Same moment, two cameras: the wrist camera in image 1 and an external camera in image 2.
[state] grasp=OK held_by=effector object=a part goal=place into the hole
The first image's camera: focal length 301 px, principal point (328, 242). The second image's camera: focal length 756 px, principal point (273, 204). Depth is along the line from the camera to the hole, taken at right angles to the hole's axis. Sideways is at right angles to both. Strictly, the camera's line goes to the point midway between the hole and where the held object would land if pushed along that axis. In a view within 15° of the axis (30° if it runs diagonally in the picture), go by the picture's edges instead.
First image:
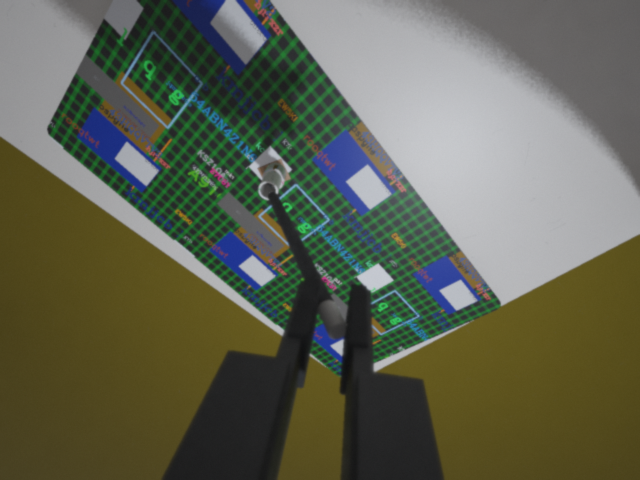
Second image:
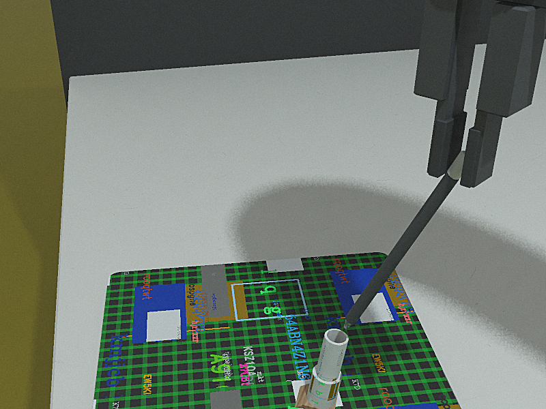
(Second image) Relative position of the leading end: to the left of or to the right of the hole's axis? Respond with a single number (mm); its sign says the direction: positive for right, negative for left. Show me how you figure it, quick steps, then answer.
Leading end at (343, 330), hole at (336, 336)
Gap along the axis ≈ 5.8 mm
Pushed straight in, it lands at (341, 337)
Its miss has a component of 4.9 px right
Scale that way ≈ 1.65 px/mm
Offset = 4.9 / 1.65 = 3.0 mm
Answer: 3.0
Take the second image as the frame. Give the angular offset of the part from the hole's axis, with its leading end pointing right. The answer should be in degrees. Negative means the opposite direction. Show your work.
Leading end at (343, 330)
50 mm back along its center line: (379, 278)
If it were straight, that would be at (360, 263)
The difference has a component of 22.5 px right
At about 1.78 px/mm, that's 22.5 / 1.78 = 12.6 mm
Its tail end leans asin(12.6 / 50) = 15° that way, so its leading end points left
Answer: -15
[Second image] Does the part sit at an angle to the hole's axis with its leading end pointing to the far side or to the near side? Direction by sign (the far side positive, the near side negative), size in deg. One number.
8
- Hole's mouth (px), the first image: (268, 190)
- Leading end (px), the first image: (270, 191)
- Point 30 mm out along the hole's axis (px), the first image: (261, 204)
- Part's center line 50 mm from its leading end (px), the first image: (283, 219)
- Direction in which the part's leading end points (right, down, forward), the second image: [-0.35, 0.69, 0.63]
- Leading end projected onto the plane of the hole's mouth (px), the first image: (271, 189)
